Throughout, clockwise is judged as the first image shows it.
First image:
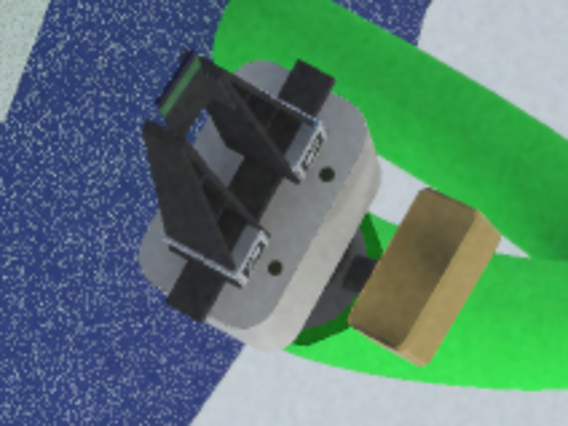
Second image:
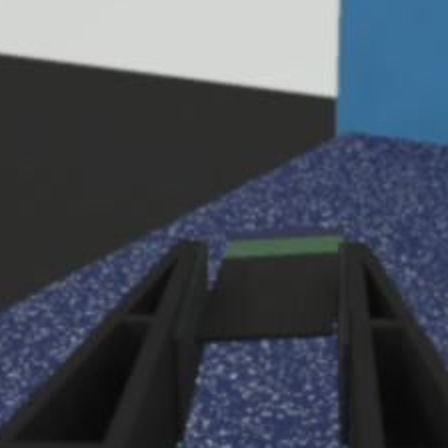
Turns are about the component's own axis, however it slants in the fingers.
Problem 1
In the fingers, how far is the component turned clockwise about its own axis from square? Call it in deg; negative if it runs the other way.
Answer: 6

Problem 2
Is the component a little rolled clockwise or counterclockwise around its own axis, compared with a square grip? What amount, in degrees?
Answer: Clockwise, 6°
